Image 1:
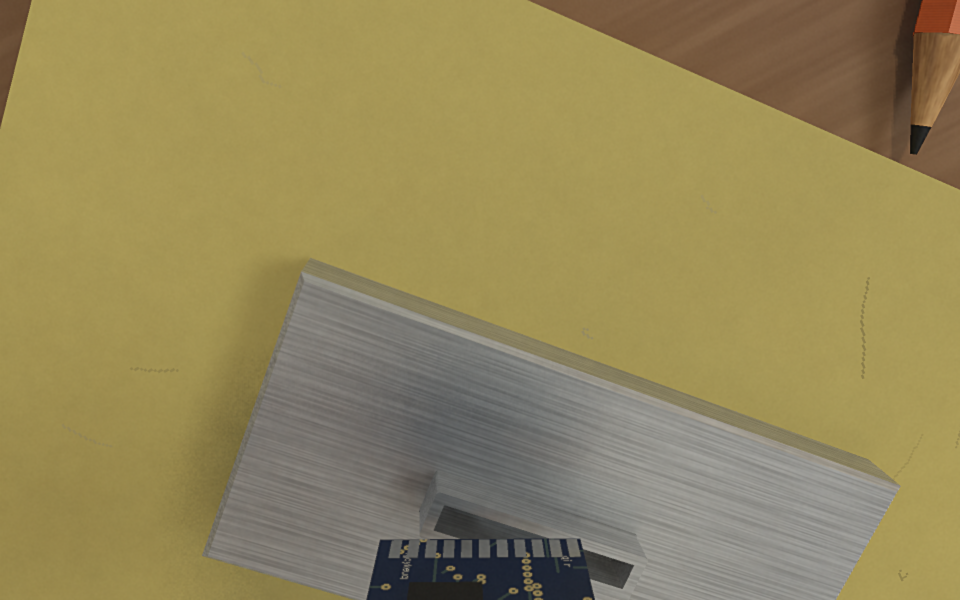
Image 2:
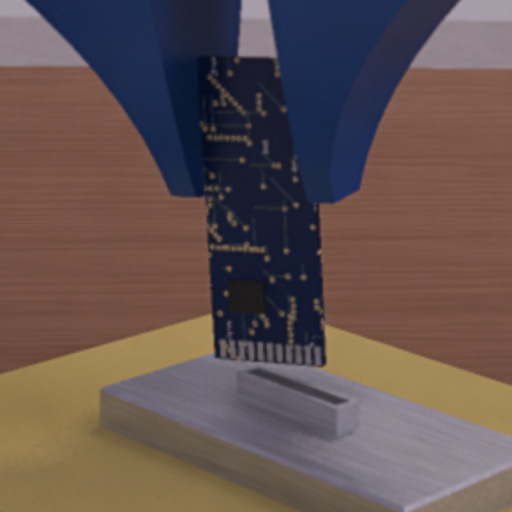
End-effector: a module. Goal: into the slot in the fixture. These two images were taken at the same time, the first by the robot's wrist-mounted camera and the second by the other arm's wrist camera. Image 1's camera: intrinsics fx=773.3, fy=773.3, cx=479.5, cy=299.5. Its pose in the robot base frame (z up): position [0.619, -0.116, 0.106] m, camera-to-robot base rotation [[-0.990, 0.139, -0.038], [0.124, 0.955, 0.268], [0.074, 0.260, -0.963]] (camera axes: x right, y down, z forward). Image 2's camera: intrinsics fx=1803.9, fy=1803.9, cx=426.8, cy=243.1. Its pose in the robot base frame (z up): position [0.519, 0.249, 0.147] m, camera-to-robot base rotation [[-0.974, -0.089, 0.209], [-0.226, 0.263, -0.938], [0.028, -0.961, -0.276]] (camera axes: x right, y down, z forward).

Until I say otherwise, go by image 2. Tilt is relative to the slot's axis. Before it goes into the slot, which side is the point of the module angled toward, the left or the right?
It's angled toward the right.

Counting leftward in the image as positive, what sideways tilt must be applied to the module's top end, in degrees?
-3°

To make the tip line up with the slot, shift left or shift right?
right

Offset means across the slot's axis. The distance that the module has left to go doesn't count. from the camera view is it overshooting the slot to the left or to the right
to the left

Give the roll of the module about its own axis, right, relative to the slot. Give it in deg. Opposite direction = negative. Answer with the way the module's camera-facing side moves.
22

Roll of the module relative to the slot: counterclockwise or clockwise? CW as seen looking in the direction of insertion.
counterclockwise

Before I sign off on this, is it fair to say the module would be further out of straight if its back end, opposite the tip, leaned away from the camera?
Yes

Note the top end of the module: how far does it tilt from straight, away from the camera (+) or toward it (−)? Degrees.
3°

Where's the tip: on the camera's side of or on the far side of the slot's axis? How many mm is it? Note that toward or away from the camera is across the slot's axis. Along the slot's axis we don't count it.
5 mm to the far side
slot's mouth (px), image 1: (535, 548)
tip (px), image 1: (480, 544)
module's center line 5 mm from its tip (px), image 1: (480, 569)
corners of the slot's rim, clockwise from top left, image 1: (444, 505), (634, 565), (622, 589), (433, 530)
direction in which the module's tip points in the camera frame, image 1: [0.00, -0.24, 0.97]
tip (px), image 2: (270, 361)
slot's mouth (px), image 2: (296, 386)
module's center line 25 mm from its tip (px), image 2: (263, 236)
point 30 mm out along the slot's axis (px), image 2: (298, 235)
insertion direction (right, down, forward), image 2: [-0.03, 0.96, 0.28]
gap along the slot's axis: 3 mm
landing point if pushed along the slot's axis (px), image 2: (270, 376)
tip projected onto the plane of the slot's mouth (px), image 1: (478, 530)

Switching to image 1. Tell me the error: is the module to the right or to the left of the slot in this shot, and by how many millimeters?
To the left, 6 millimeters

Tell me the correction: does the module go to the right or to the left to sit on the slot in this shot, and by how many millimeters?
To the right, 6 millimeters

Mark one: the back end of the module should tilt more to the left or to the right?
right
